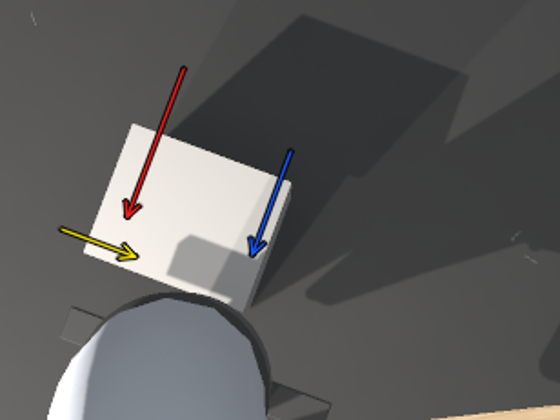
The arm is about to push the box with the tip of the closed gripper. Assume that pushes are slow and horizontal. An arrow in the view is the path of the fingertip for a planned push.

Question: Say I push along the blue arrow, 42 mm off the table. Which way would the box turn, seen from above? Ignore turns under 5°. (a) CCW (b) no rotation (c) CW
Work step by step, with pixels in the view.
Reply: The push goes from (290, 151) to (252, 254).
In the view, it goes mostly down.
The center of mass is at (195, 222).
The push's line passes right of the center of mass.
Pushing down, right of the center of mass, turns it clockwise.
Answer: c
